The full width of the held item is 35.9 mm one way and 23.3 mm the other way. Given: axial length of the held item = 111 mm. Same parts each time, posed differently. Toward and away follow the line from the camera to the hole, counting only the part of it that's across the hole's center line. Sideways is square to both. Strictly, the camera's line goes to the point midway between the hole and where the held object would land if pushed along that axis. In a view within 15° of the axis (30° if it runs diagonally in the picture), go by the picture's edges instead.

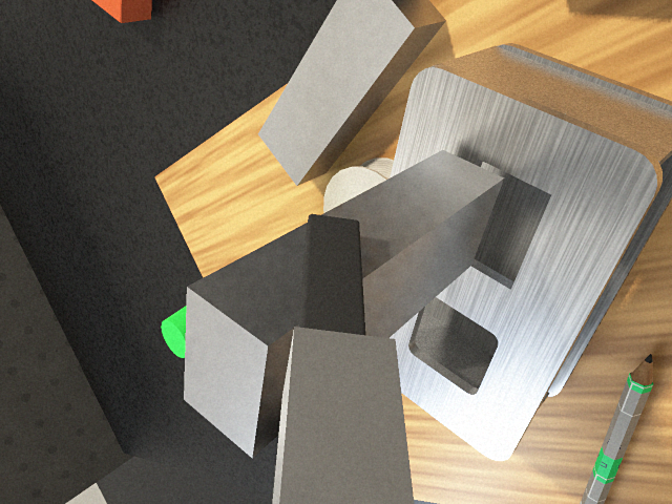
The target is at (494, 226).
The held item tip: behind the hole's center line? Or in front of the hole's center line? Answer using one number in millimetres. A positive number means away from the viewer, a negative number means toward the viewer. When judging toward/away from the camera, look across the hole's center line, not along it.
5.0

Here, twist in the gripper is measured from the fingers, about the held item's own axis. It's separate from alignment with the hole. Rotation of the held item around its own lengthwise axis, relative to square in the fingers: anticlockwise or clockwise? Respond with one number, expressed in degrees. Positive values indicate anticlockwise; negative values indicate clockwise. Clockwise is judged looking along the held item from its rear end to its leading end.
0.0

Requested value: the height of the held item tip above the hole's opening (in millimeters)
5.0

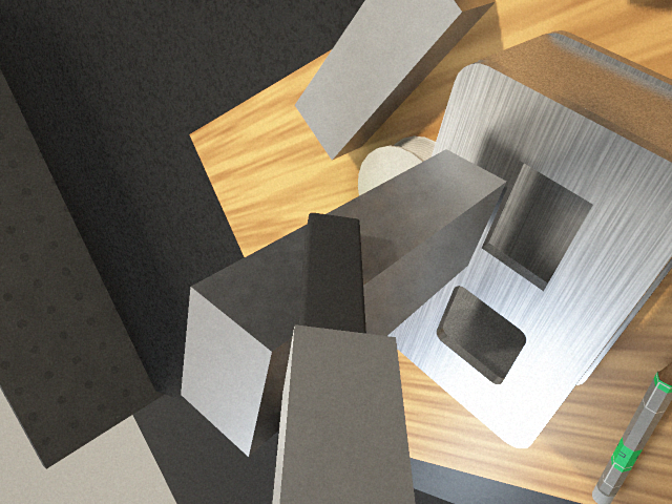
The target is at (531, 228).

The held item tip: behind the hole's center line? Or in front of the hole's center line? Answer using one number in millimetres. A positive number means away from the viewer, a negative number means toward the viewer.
11.2

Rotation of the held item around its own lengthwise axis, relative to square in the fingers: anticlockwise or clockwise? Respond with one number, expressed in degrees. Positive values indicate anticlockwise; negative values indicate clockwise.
-3.6

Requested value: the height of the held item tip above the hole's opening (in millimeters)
11.9

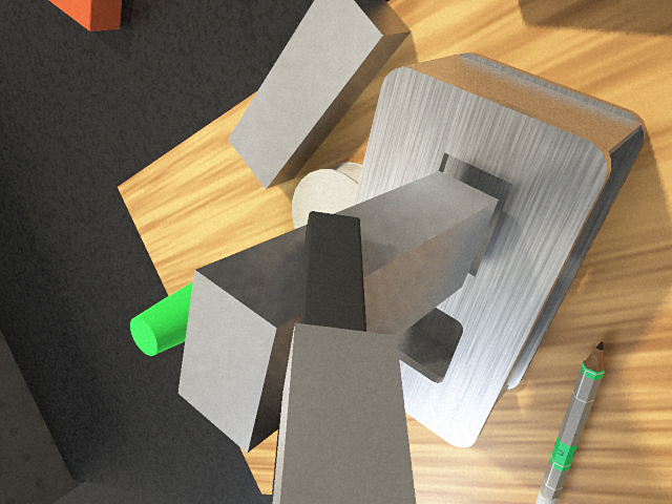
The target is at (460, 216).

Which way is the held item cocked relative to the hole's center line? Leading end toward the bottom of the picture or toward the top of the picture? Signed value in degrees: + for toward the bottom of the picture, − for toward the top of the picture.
2.1

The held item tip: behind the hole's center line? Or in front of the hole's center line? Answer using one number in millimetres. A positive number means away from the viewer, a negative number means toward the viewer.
-0.3

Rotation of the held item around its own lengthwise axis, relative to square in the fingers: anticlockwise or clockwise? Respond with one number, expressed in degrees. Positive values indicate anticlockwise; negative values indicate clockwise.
0.0

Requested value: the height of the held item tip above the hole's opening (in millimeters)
10.7

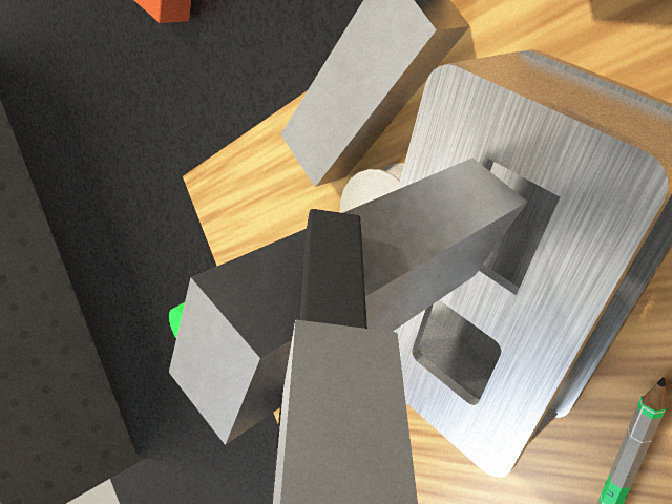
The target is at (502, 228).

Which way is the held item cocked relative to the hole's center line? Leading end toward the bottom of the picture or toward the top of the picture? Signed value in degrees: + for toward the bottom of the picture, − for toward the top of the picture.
-2.3

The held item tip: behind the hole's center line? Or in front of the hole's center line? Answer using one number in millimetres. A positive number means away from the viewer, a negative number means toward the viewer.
5.8

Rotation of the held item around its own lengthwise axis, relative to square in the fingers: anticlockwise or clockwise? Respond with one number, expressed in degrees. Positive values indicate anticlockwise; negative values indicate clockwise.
-11.9

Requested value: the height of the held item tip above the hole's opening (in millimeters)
4.0

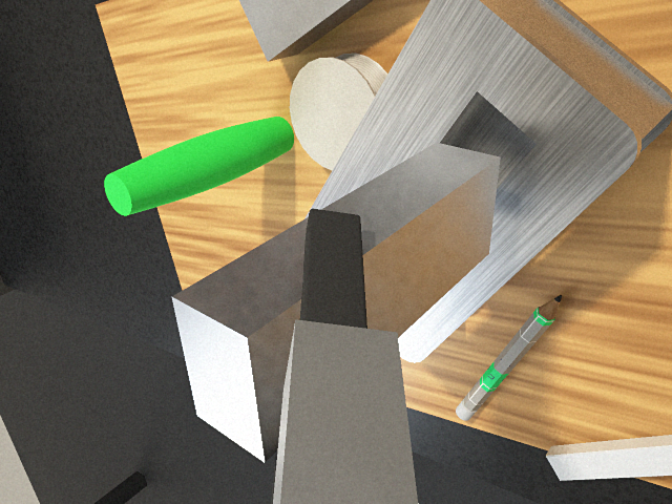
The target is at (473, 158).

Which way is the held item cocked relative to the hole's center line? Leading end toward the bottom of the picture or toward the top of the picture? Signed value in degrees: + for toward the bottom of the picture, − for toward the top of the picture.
-1.1

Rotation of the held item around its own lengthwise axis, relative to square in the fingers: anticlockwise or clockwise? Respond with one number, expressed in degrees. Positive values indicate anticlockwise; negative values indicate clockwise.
11.8

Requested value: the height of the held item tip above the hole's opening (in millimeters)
17.7

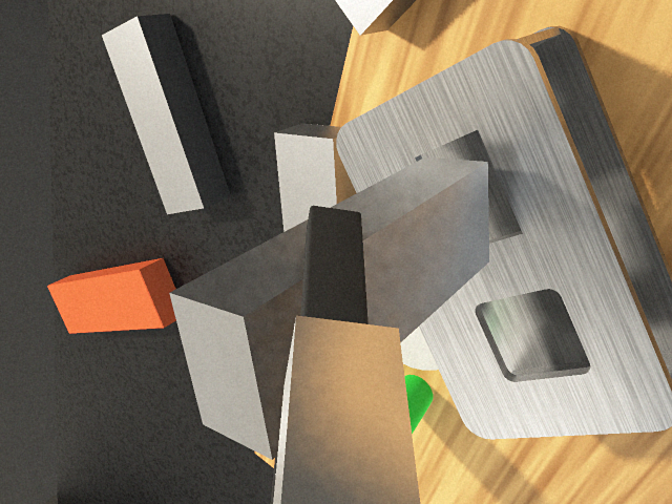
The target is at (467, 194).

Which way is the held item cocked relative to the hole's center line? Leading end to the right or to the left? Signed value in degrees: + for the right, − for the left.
3.5

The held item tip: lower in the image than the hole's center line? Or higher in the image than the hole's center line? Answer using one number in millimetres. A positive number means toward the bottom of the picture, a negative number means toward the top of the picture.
1.3

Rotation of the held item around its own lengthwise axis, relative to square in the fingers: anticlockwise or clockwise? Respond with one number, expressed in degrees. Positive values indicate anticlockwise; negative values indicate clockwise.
20.4

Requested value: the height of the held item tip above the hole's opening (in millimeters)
12.4

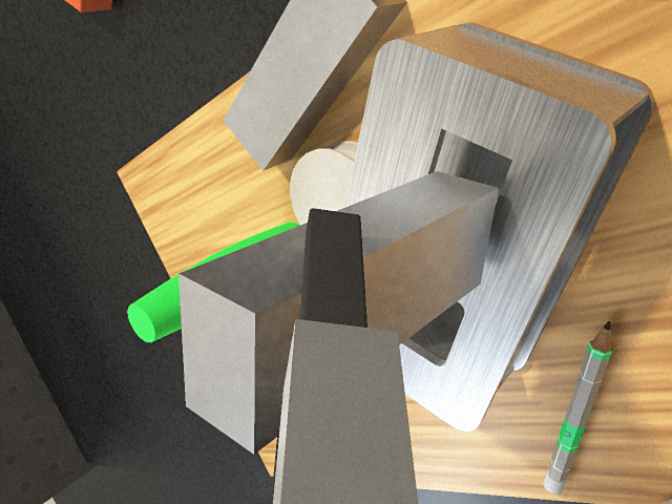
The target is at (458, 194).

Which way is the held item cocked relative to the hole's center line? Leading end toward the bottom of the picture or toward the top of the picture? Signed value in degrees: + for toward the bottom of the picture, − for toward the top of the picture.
4.2

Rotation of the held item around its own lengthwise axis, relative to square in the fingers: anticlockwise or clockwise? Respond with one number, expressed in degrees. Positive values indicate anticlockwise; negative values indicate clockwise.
11.2

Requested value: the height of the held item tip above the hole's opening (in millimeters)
6.4

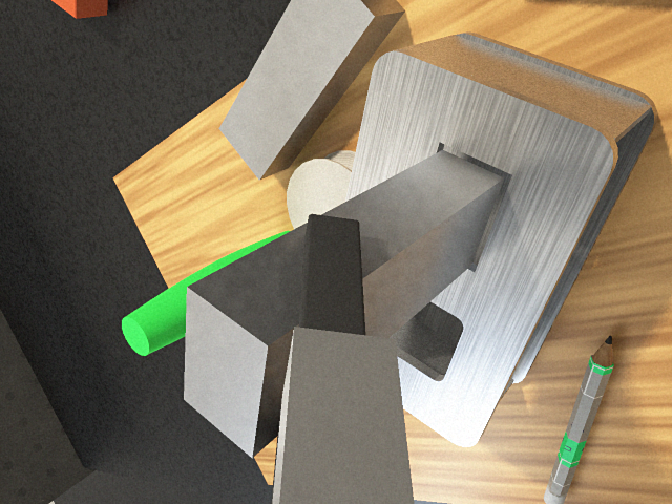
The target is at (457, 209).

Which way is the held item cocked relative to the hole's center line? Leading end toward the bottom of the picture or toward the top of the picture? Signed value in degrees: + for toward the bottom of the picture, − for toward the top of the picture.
0.0

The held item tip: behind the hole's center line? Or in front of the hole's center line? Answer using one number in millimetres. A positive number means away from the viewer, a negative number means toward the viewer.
0.0

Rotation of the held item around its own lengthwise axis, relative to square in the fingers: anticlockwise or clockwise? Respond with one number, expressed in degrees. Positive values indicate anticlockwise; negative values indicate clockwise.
0.0

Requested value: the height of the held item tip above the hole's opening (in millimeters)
0.1
